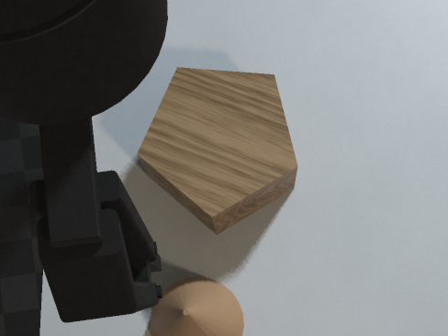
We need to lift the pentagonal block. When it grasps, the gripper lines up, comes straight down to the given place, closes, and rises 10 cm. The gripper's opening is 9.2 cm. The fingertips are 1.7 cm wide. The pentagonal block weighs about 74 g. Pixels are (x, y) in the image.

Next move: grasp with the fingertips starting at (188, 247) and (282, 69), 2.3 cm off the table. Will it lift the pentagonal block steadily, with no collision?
Yes
